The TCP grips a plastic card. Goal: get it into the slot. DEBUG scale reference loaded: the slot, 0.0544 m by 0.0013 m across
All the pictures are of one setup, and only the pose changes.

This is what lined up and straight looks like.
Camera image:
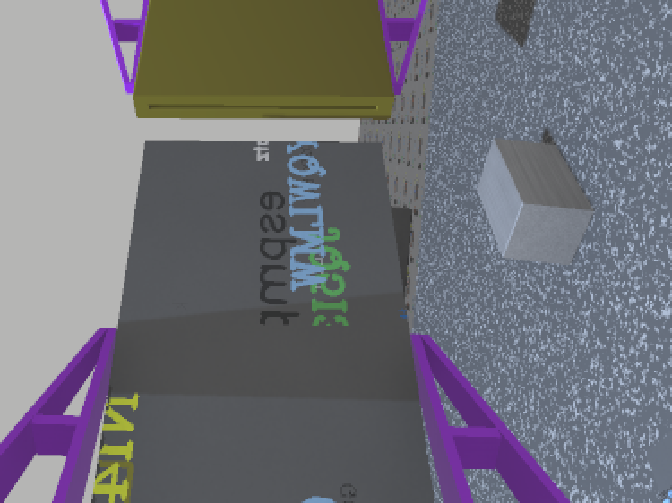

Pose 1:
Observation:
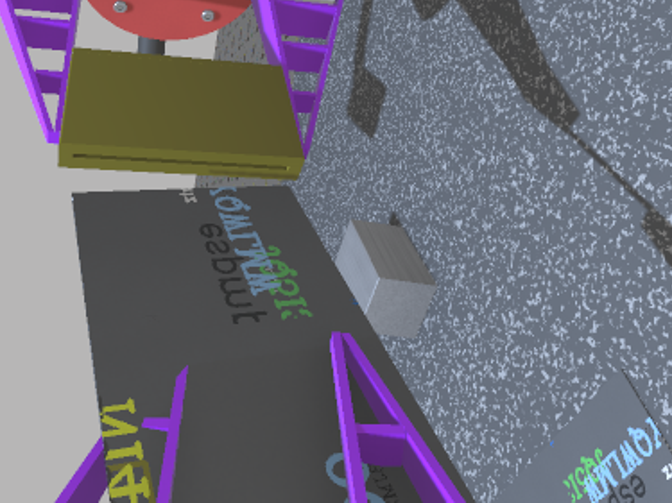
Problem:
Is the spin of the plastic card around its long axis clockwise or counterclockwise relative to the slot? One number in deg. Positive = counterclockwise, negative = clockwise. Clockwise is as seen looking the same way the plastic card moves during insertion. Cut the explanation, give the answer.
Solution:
-1

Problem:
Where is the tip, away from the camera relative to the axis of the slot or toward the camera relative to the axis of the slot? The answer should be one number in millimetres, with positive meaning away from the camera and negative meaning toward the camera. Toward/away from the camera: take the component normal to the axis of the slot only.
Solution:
0.0

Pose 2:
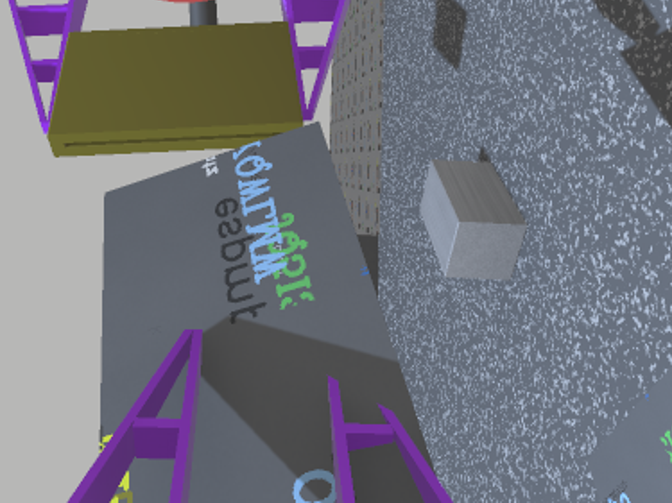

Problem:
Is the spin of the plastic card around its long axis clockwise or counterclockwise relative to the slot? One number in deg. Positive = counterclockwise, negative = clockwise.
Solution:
+17

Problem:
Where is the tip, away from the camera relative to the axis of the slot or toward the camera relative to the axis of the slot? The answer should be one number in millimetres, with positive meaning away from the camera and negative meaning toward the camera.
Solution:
-1.7

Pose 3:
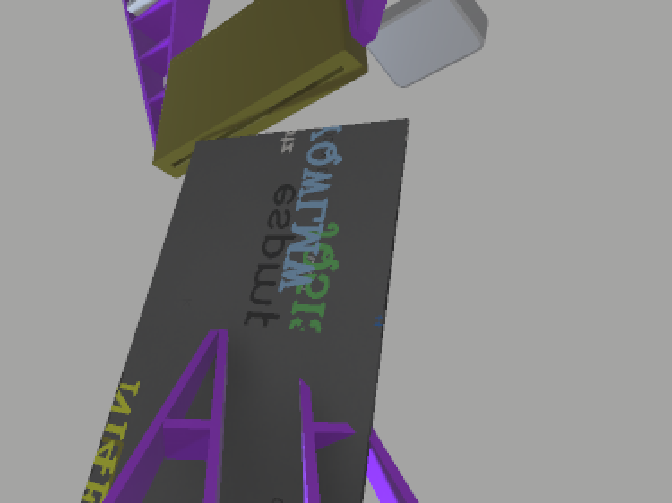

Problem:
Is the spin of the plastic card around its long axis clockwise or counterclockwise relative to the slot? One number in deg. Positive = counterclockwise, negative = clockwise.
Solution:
-12

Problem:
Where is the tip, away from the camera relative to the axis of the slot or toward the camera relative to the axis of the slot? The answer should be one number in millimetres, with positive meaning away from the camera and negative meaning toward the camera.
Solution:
-5.5

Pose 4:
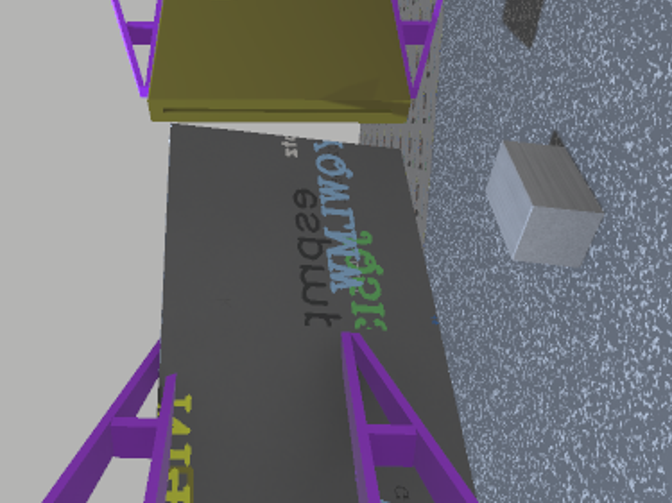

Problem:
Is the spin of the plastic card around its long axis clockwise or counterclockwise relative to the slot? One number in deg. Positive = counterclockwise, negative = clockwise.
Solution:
-15

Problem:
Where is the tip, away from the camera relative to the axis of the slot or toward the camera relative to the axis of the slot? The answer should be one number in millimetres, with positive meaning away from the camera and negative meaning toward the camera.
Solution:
-2.2

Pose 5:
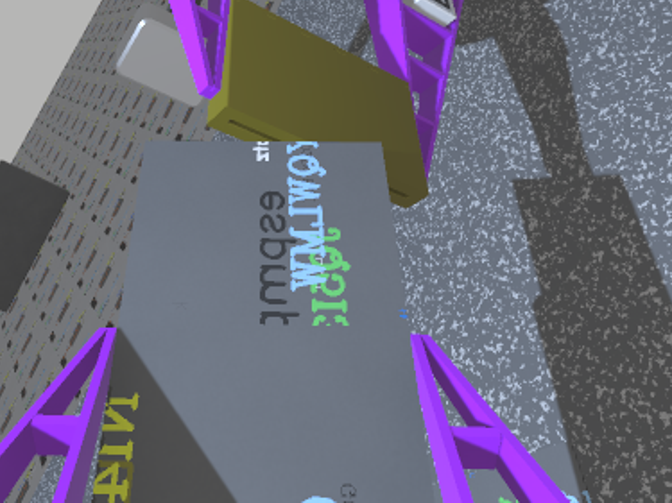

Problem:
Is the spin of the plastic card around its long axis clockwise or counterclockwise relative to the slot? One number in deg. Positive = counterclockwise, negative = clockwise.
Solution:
+35

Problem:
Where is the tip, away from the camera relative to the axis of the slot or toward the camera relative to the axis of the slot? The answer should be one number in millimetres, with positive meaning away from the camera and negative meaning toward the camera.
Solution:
-10.7

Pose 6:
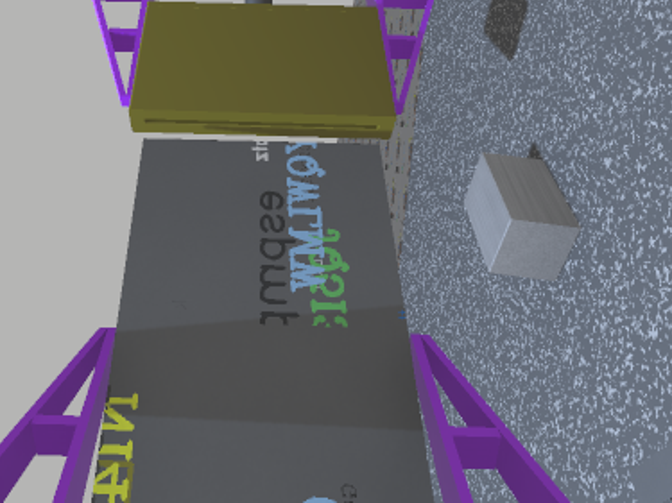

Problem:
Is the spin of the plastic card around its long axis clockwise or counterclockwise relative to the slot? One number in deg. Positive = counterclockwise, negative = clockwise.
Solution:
0

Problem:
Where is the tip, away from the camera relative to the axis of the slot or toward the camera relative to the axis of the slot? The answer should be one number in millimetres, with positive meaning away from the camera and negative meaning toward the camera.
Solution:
0.0
